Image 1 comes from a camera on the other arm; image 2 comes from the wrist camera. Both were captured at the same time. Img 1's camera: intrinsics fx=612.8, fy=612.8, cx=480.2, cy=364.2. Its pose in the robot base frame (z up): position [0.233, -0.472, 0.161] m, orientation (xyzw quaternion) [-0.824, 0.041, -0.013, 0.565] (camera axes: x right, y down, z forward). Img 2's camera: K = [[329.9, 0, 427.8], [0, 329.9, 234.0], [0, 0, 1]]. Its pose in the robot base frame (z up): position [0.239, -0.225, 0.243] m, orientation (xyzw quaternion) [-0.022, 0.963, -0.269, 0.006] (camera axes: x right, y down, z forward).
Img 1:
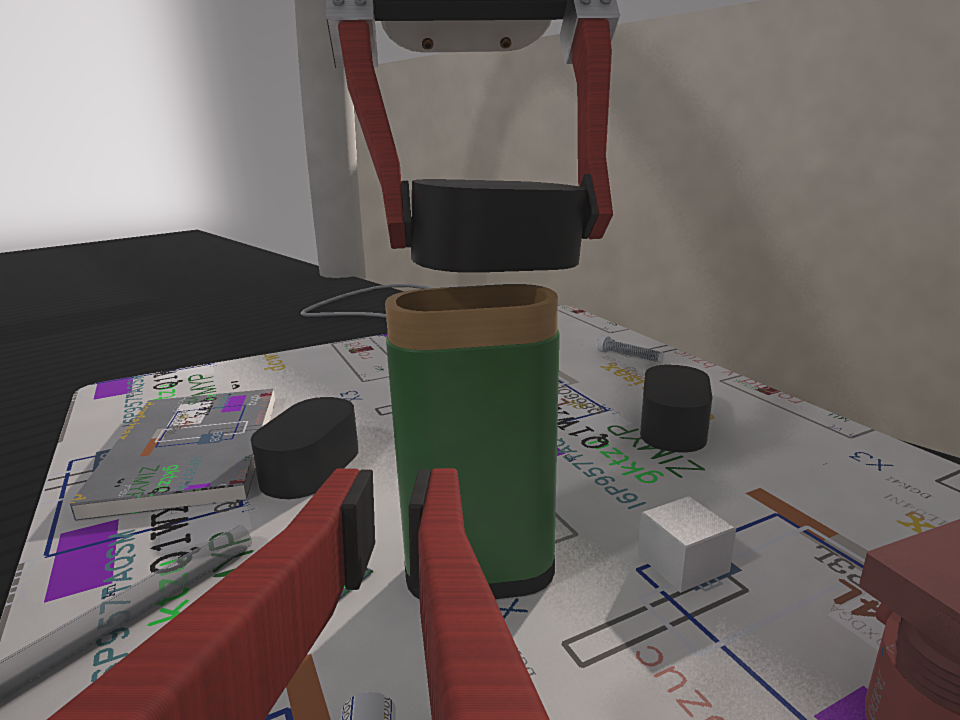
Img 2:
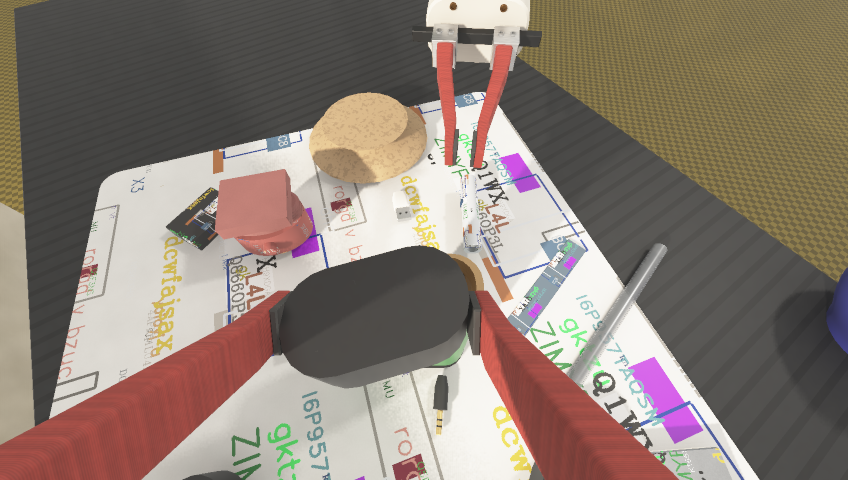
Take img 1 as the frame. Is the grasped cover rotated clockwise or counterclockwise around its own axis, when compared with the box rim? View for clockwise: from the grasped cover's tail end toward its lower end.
Counterclockwise
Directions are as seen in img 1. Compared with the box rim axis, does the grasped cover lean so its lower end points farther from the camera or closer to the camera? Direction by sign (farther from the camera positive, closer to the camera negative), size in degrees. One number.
-1
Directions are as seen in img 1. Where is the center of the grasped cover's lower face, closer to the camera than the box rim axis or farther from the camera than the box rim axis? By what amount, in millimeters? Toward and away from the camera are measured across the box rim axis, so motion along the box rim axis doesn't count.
21.8 mm farther
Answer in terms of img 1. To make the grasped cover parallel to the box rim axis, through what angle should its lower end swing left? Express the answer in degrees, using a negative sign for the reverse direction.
-4
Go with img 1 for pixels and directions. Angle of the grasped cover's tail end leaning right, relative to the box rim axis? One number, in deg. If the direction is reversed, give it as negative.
4
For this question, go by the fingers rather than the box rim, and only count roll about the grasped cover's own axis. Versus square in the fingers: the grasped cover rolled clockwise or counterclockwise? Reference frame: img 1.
Counterclockwise
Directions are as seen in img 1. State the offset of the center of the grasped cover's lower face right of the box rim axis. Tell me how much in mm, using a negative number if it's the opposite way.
8.6
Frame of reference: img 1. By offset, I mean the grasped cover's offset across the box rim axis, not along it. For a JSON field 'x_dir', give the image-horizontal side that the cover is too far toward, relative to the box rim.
right
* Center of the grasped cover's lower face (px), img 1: x=496, y=260
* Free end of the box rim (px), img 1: x=471, y=297
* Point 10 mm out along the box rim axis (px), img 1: x=470, y=266
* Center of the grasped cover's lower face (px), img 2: x=389, y=327
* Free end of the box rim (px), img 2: x=419, y=284
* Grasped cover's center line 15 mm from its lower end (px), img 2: x=381, y=315
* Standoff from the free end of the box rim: 7.1 mm
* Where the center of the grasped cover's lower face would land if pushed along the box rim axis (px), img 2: x=390, y=332
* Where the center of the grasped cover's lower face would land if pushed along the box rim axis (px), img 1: x=496, y=280
